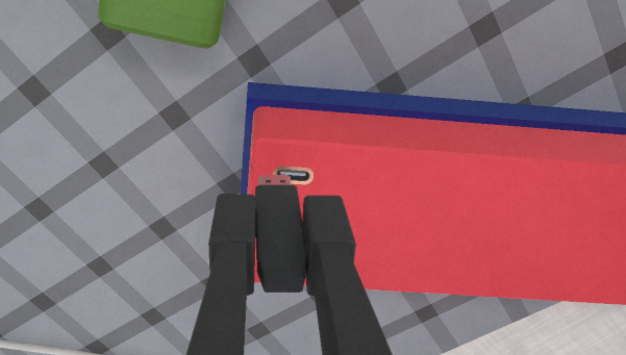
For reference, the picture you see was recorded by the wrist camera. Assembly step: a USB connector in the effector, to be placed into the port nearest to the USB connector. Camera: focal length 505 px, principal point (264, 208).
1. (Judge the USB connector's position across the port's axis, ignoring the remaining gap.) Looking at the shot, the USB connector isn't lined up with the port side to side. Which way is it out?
Left
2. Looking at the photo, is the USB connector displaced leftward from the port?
Yes
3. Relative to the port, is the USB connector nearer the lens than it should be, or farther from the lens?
Nearer
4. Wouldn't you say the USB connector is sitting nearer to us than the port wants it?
Yes
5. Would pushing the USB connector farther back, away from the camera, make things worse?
No
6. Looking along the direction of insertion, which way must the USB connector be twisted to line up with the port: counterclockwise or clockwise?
clockwise
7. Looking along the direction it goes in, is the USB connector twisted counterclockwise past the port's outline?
Yes.
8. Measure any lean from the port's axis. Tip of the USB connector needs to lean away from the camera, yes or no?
Yes
